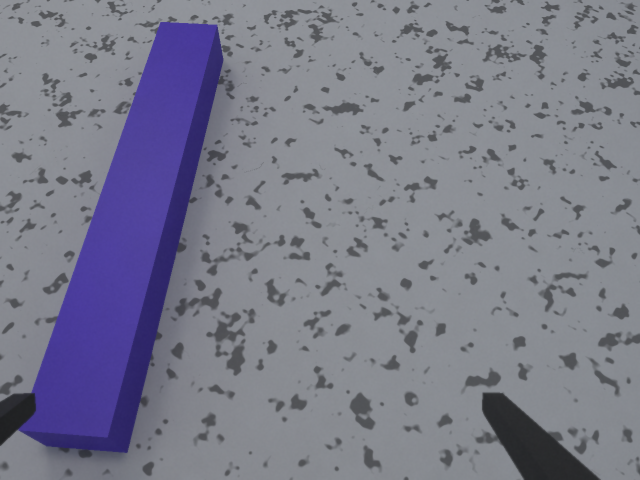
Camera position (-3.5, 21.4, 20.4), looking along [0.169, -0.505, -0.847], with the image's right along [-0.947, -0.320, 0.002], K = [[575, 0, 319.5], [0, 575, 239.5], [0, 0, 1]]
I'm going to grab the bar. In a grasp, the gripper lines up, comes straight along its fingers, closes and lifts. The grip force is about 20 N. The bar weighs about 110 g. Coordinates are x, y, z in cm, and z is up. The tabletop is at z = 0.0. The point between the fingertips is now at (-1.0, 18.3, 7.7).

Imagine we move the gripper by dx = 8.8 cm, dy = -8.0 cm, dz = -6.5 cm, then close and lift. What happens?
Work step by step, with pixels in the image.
Open fingertips: (28, 198) and (267, 198)
Their height above the table: 1.1 cm
Way in: clear.
The fingers overlap it by 1.6 cm from their tips.
Width at the pads: 2.8 cm
Once gripped, the pads press on it about 5° from head-on.
Weight: about 110 g
Center of mass: (147, 198)
The pads can hold that.
Answer: It's held firmly, and lifts cleanly.
